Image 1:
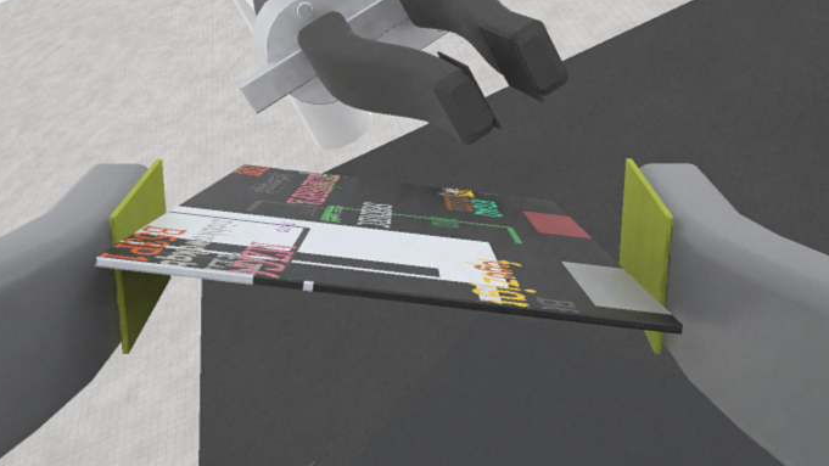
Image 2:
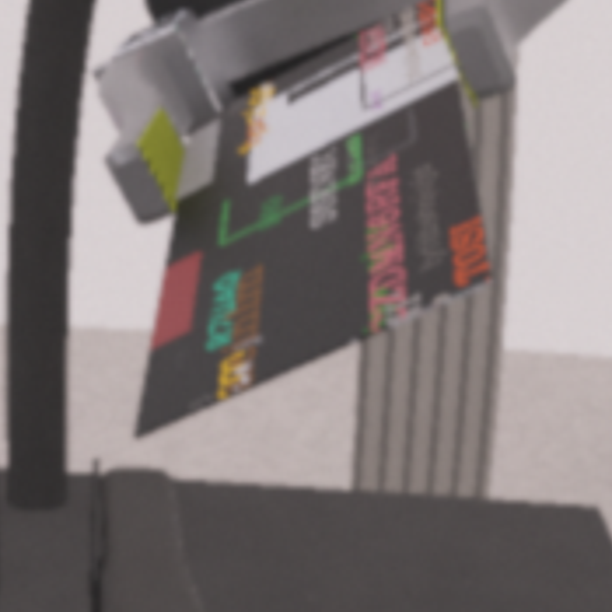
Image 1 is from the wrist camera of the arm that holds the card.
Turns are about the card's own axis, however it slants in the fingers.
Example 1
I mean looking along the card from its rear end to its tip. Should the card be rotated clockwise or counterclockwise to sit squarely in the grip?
Counterclockwise

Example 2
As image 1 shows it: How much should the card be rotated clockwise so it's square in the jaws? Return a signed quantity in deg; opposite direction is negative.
-7

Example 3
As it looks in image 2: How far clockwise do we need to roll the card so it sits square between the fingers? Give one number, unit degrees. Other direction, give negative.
7
